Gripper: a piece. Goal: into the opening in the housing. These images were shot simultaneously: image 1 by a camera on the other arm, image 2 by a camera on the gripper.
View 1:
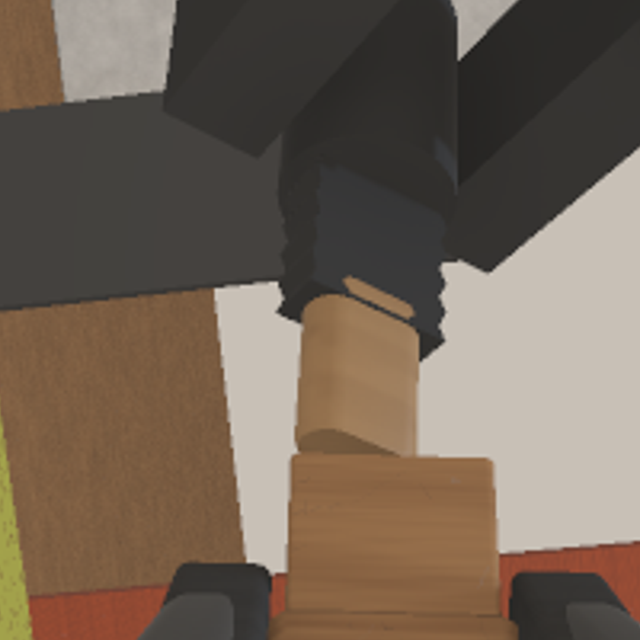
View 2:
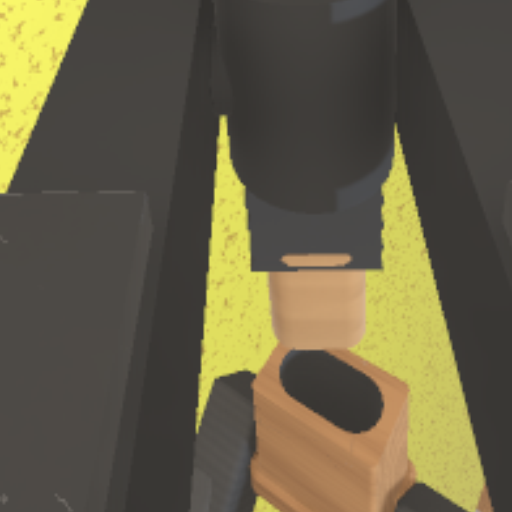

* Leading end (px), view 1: (355, 457)
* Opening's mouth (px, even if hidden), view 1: (389, 494)
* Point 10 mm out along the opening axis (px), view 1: (388, 418)
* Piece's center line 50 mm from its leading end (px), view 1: (370, 121)
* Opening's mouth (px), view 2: (330, 386)
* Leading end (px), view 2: (318, 327)
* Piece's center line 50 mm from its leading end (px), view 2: (307, 69)
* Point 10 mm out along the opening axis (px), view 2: (328, 340)
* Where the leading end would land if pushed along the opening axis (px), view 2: (319, 357)
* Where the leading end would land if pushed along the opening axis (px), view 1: (355, 509)

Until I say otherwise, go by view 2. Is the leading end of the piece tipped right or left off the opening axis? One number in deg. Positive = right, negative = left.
0

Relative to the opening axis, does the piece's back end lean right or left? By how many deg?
0°

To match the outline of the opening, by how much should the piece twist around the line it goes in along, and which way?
Clockwise, 32°.

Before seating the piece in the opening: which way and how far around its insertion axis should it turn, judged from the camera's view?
clockwise 32°

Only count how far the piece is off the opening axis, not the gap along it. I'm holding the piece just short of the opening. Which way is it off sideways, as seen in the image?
Left.

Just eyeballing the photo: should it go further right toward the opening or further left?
It should go further right.

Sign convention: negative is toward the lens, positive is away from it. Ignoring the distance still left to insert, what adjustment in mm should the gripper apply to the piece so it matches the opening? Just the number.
-4.4

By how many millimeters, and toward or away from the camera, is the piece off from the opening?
4.4 mm away from the camera.

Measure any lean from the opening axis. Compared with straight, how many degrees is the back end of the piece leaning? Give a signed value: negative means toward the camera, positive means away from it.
-4°

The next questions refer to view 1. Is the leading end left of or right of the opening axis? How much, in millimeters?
Left, 3.6 mm
